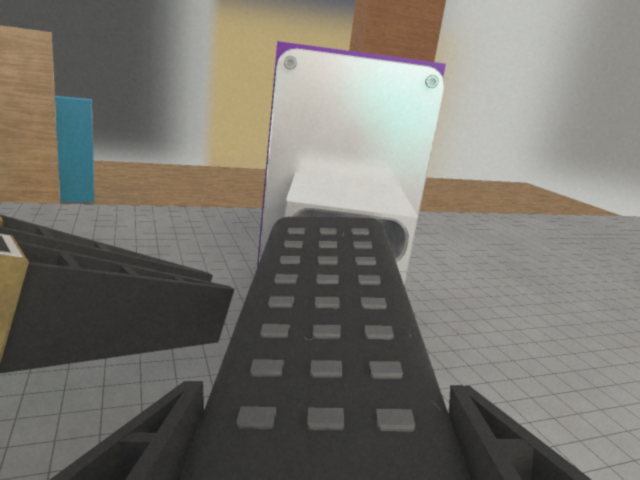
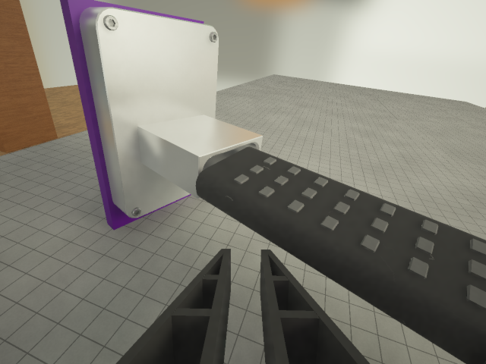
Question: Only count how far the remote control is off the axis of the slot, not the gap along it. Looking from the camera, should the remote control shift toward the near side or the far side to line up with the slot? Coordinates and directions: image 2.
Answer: Far side
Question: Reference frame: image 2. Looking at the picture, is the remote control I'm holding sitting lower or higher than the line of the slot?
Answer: lower
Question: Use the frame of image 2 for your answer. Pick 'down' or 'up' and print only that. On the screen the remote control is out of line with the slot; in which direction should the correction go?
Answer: up
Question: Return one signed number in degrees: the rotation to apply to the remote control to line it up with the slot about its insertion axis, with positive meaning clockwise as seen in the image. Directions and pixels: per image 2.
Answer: 6.9
